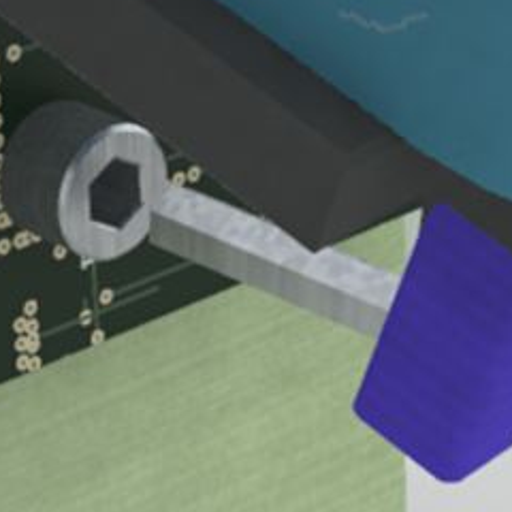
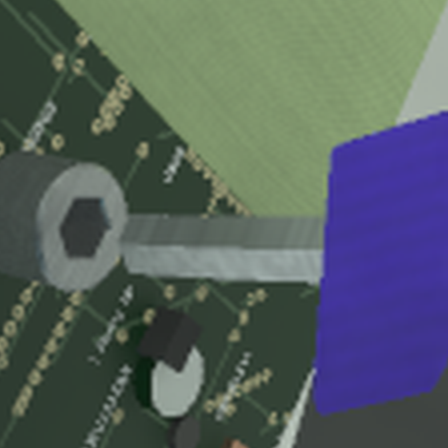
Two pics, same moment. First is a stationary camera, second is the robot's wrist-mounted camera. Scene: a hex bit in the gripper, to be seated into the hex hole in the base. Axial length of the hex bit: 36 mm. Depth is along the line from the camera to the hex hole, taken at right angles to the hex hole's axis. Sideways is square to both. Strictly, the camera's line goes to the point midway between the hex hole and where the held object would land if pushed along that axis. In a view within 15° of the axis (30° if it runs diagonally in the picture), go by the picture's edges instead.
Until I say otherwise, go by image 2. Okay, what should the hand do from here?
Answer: Tilt the hex bit's back end 8° toward the bottom of the picture and 6° to the far side, pivoting on its tip. Then guide it straight in.

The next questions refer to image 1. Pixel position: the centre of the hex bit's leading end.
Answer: (167, 214)

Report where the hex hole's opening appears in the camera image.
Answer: (117, 194)

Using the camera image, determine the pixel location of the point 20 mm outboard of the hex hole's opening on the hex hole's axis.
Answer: (301, 272)

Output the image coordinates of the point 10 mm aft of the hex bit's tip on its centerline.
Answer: (272, 258)

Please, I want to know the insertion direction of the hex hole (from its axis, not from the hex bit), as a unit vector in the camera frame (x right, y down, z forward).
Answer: [-0.71, -0.31, 0.63]

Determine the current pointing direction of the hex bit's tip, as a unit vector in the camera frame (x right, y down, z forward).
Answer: [-0.80, -0.34, 0.49]

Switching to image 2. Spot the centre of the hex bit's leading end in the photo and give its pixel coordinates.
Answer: (138, 243)

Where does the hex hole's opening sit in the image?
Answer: (85, 229)

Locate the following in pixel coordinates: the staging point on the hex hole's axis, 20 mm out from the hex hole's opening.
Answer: (290, 275)

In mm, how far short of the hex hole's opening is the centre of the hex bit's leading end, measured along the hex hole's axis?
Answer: 5.7 mm

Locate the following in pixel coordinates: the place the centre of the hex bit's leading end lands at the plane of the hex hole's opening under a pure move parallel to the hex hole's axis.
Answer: (85, 230)

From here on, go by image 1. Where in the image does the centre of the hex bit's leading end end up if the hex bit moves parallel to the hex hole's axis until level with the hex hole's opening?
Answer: (116, 192)
